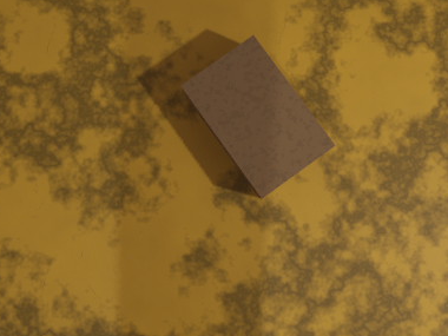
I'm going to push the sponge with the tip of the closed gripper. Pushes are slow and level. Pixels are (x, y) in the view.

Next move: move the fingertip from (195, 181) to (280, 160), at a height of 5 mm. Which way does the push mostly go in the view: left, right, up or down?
right

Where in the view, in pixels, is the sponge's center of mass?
(256, 118)

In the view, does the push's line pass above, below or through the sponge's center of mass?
Below it

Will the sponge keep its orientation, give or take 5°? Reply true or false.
false
